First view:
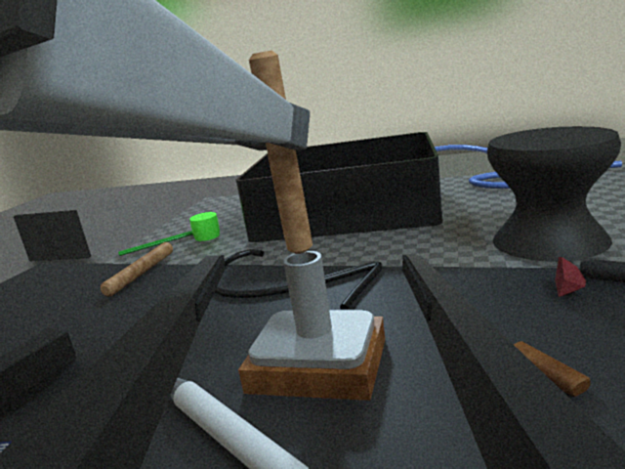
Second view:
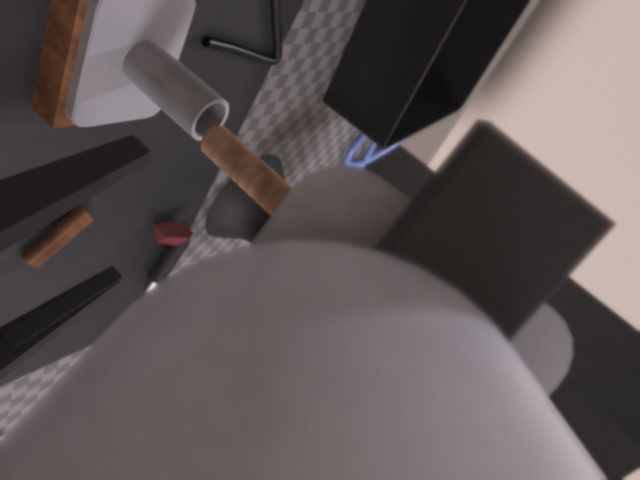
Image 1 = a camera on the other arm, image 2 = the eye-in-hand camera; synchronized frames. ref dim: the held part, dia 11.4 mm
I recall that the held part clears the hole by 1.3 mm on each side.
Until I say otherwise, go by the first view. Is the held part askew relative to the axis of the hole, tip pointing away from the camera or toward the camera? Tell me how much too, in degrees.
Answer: away, 3°

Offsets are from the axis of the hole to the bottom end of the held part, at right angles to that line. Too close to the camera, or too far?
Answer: Too close.

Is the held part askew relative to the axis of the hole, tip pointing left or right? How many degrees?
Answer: right, 1°

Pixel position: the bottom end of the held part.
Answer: (300, 250)

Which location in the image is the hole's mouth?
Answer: (302, 258)

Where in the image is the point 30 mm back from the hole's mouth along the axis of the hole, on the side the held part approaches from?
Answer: (291, 194)

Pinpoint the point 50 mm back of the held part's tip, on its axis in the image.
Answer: (278, 138)

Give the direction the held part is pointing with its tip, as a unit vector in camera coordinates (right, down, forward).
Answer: [0.16, 0.92, 0.37]

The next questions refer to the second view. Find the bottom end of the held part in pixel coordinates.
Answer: (210, 136)

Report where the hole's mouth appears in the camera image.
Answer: (210, 120)

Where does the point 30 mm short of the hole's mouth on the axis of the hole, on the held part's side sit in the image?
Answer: (271, 172)

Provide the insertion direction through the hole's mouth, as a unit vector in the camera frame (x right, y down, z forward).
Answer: [-0.73, -0.64, 0.25]

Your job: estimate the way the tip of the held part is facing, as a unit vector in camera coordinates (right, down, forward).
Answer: [-0.70, -0.65, 0.29]

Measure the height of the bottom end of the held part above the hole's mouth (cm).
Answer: 0.6 cm

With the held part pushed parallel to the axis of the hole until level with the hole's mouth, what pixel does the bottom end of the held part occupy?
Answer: (198, 125)

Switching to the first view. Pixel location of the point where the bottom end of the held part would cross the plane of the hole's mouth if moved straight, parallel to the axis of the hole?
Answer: (302, 262)

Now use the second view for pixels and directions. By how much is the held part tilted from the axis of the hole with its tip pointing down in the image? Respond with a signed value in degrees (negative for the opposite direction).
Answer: -1
